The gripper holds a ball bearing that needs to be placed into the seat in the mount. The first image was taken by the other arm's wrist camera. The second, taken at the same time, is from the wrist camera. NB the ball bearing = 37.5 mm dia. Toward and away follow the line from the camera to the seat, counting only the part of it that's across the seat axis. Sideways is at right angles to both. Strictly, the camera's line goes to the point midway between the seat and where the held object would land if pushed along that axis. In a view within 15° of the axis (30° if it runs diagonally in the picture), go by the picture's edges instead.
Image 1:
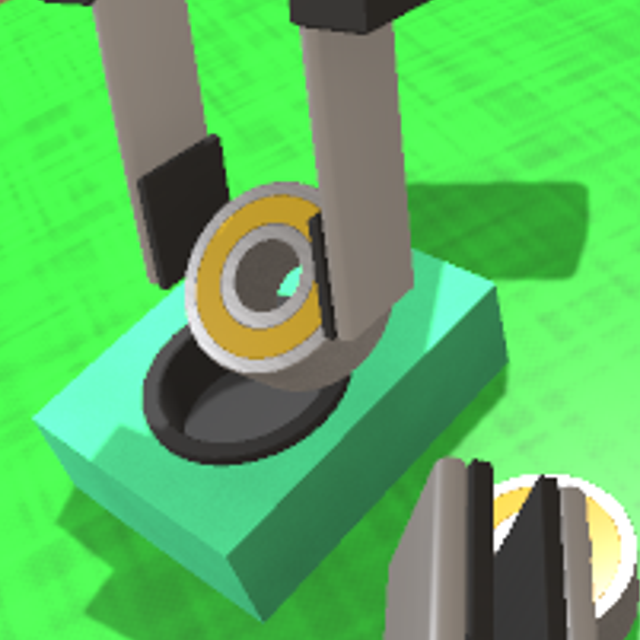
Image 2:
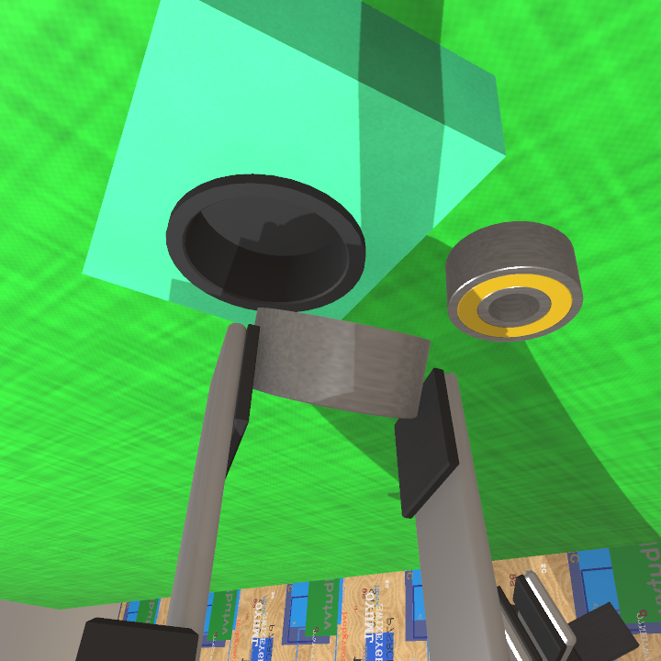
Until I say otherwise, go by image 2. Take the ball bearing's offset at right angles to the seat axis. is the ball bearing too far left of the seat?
no

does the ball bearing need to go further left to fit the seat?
yes

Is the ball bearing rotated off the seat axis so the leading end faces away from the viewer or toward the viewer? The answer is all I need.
Toward

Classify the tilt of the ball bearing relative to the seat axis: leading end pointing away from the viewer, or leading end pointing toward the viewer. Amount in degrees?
31° toward

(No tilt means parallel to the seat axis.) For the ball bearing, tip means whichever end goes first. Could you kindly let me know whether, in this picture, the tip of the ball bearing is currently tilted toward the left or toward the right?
The tip is tilted toward the right.

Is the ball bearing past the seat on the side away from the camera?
No

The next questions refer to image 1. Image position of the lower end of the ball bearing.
(308,298)

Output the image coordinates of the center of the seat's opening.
(243,371)

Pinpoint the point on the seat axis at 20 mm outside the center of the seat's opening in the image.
(215,304)

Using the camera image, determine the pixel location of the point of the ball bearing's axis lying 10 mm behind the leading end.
(283,284)

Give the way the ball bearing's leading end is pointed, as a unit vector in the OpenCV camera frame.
[0.34, 0.16, 0.93]

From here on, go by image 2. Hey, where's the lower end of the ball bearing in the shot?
(343,325)

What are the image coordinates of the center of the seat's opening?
(266,256)

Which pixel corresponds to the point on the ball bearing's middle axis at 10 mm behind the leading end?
(335,370)

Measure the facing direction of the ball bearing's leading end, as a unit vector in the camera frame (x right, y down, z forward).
[0.19, -0.98, 0.03]

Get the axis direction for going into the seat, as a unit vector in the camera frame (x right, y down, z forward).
[0.06, -0.84, 0.54]

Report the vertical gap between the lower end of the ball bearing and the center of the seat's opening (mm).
19.8

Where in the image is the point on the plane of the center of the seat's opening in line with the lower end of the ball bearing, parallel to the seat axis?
(348,253)

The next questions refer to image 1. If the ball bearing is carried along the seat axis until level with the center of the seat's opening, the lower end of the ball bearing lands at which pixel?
(331,365)
